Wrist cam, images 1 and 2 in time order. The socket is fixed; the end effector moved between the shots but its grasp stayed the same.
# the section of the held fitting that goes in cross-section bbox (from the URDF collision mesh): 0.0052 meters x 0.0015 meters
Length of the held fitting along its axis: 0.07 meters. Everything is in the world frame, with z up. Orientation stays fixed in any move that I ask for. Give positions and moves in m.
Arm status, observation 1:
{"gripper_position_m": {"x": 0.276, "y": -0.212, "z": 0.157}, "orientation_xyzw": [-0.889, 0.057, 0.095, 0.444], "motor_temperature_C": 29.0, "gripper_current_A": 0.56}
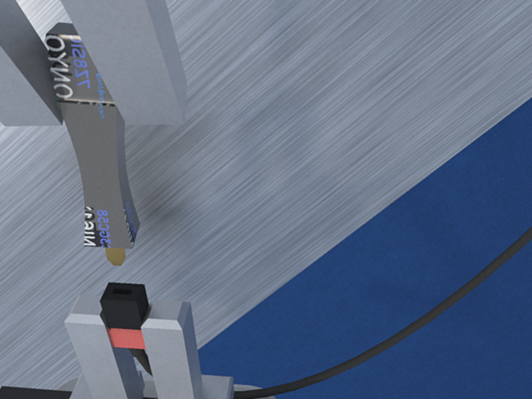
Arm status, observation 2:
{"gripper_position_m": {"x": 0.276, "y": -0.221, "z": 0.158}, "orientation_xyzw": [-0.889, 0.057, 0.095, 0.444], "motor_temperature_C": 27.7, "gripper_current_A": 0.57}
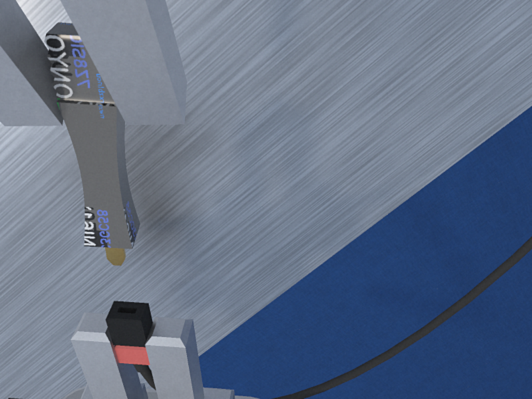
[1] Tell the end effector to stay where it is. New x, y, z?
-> {"x": 0.276, "y": -0.221, "z": 0.158}

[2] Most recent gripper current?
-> 0.57 A
